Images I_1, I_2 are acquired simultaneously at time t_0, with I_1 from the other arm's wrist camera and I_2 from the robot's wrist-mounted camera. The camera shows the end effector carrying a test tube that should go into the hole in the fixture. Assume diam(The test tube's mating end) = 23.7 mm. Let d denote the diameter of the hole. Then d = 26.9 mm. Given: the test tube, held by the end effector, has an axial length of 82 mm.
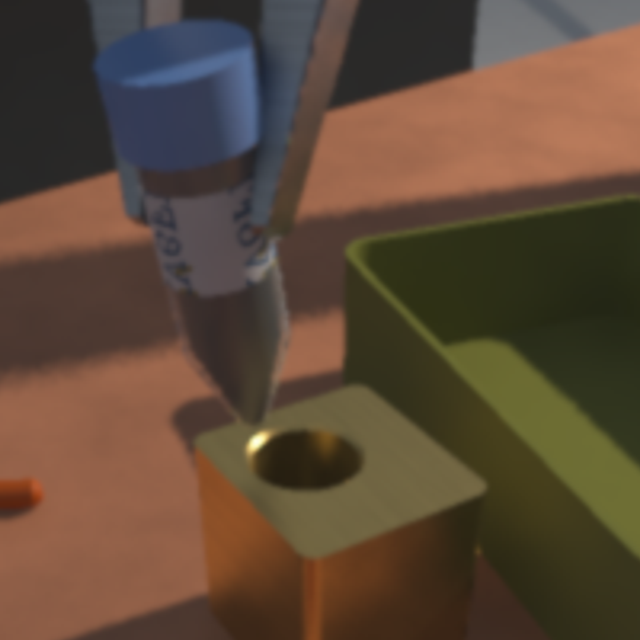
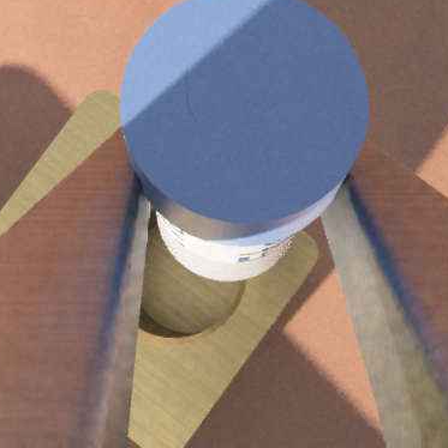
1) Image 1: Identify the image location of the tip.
[253, 421]

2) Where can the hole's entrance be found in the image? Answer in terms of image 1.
[305, 456]

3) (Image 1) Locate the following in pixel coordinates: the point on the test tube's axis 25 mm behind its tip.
[233, 328]

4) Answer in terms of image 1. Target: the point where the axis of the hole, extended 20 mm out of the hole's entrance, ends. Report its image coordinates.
[305, 383]

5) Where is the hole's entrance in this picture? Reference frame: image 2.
[173, 268]

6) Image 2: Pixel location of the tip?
[224, 234]

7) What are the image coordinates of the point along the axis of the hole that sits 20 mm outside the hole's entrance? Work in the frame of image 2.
[160, 264]

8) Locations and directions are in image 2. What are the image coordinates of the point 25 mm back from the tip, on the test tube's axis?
[228, 205]

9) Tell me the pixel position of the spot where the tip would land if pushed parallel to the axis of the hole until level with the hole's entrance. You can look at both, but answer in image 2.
[227, 237]

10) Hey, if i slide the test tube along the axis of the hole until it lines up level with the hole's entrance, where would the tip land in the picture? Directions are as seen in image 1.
[255, 459]

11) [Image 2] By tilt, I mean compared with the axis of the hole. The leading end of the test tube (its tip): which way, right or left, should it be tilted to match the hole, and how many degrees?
Right, 5.3°

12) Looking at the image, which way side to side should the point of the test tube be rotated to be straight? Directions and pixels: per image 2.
Right

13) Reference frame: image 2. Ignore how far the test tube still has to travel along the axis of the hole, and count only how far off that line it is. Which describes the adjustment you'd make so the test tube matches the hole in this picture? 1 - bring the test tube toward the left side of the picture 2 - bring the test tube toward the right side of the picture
1

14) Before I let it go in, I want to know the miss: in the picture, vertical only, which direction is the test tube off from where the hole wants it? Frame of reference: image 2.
Up

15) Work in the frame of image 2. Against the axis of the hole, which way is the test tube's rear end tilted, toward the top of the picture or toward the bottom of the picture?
Up

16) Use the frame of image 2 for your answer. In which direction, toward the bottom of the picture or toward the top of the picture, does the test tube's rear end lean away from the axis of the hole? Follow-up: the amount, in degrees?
Up, 7.2°
